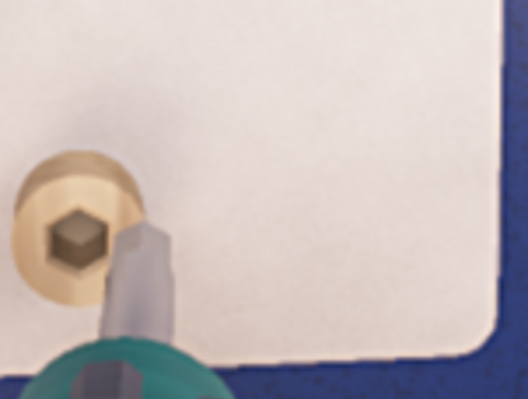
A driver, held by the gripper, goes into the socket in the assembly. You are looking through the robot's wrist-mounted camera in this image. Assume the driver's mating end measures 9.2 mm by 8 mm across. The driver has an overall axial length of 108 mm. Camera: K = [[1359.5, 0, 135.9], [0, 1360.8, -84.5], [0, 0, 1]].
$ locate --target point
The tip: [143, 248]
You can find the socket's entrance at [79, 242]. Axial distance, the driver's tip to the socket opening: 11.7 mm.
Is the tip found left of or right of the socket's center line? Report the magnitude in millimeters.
Right, 9 mm
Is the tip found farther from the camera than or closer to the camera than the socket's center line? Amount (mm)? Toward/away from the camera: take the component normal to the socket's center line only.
Closer, 3 mm
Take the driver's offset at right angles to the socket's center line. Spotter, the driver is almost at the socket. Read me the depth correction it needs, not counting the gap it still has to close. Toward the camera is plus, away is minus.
-3 mm
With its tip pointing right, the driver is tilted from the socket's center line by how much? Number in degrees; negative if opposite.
+5
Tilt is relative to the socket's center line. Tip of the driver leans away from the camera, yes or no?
No
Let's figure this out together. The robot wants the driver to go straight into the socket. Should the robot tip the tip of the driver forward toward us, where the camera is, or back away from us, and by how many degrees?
Back away from us, 3 degrees.
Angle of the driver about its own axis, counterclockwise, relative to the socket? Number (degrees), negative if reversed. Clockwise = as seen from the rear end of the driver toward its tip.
-1
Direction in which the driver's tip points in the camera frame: [0.04, -0.21, 0.98]
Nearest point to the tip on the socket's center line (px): [80, 274]
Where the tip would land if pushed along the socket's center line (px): [138, 217]
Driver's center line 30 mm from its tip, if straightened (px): [156, 348]
